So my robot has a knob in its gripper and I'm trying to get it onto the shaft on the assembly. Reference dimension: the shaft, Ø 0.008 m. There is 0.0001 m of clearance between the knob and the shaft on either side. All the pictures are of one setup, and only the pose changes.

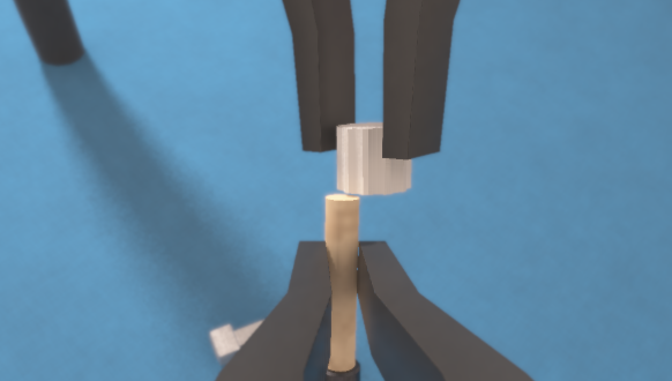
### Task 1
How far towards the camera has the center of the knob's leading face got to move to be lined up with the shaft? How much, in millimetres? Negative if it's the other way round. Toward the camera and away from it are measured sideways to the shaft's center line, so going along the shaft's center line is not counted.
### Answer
7.5
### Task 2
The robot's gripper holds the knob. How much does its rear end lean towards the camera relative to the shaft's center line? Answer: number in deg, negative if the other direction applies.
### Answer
2
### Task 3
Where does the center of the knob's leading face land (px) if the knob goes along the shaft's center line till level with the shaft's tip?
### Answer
[373, 192]
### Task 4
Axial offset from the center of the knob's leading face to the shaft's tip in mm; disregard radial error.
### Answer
1.3 mm

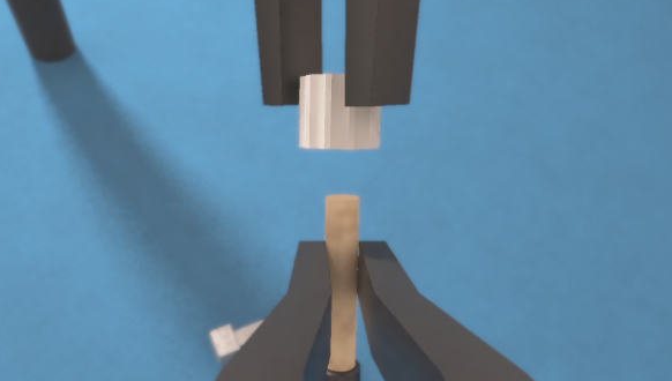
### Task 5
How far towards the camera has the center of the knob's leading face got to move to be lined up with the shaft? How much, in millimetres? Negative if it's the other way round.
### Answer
-1.4
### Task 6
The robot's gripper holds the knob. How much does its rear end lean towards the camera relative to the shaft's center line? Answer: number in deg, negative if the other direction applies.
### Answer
-2
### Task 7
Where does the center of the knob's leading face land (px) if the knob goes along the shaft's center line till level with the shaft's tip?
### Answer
[337, 198]
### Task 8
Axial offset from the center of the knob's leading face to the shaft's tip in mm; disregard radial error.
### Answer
11.8 mm

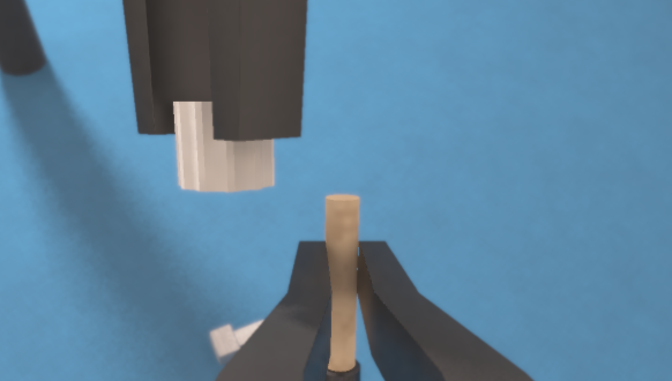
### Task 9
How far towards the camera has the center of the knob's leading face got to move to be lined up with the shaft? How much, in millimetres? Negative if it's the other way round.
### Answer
-21.1
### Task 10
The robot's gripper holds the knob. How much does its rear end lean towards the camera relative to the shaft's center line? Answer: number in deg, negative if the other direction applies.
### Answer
0
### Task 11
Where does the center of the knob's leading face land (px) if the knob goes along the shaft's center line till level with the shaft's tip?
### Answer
[228, 217]
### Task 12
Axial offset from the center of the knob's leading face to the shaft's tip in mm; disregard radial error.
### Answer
6.6 mm

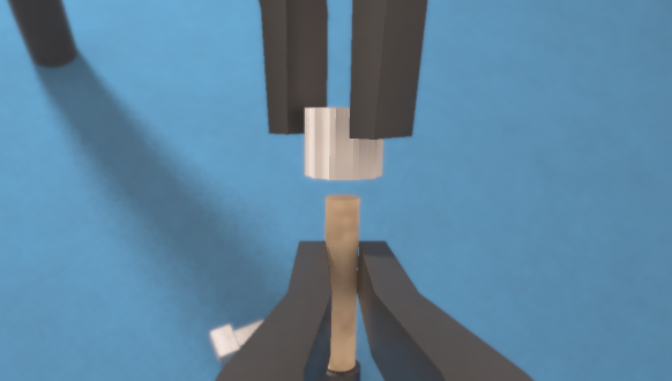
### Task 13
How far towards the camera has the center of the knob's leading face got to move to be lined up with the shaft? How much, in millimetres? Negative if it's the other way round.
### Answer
0.0
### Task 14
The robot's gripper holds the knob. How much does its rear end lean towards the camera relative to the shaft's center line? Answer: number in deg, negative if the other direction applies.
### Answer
0
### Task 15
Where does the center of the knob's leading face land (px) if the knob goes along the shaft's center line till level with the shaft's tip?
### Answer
[342, 197]
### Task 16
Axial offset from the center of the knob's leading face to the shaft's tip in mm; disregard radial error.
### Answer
5.4 mm

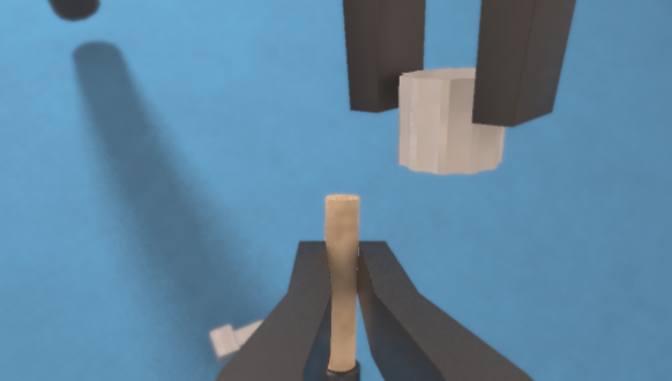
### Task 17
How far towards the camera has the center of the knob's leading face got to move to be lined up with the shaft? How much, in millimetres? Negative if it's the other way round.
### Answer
-21.6
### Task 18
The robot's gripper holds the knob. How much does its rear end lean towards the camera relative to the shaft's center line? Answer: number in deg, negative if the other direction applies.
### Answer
9
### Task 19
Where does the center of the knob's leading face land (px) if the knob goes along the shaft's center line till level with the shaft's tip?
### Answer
[443, 221]
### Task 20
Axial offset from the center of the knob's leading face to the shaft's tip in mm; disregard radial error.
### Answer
11.3 mm
